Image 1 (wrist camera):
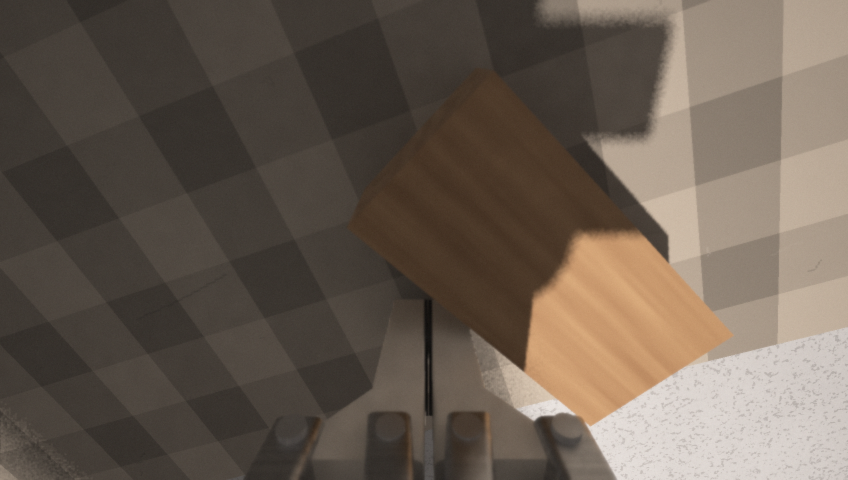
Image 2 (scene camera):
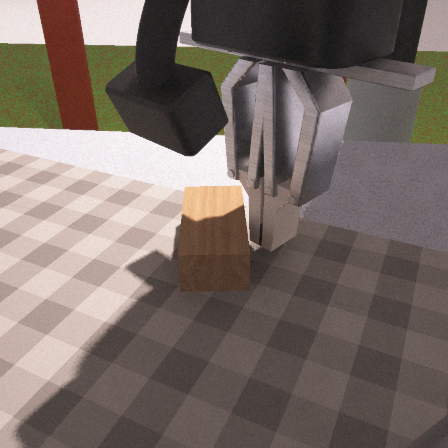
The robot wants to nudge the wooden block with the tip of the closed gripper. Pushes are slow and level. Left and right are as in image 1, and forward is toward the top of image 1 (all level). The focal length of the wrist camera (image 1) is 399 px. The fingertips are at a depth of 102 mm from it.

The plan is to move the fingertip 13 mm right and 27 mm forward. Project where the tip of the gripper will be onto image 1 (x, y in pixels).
(484, 243)

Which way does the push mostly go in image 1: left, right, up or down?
up

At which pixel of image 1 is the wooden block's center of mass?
(536, 257)

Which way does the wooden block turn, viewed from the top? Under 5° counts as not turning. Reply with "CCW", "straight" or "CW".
CW
